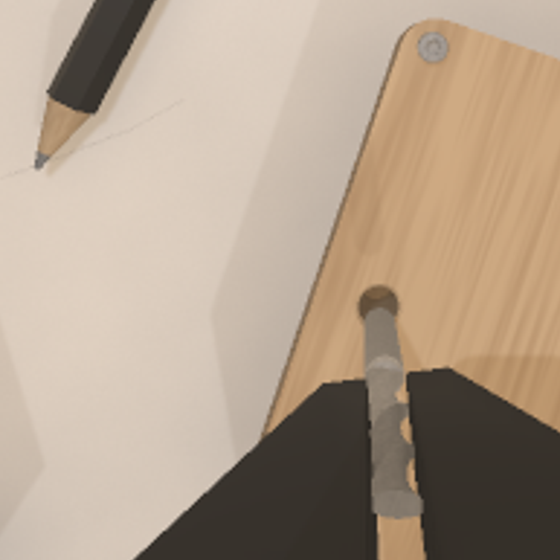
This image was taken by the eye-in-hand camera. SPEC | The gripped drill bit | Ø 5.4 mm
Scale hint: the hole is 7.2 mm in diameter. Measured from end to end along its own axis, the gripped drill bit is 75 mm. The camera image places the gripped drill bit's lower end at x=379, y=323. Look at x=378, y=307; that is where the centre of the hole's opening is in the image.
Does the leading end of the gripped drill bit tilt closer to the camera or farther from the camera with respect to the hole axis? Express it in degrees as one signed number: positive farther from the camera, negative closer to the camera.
5.0

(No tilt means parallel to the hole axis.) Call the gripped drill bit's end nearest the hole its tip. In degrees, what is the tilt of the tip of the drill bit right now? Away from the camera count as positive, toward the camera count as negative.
+5.0°

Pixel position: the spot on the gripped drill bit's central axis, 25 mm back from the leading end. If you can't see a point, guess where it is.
x=383, y=360

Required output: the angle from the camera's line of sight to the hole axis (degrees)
15.9

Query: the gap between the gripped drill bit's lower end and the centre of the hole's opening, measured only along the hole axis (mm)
7.1

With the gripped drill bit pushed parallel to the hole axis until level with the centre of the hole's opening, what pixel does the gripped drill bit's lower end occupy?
x=378, y=311
